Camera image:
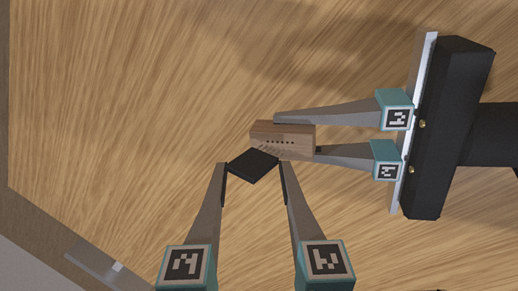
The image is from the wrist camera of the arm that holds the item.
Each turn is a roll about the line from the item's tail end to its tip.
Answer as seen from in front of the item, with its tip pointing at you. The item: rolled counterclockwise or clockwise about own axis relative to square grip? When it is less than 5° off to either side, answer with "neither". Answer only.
neither
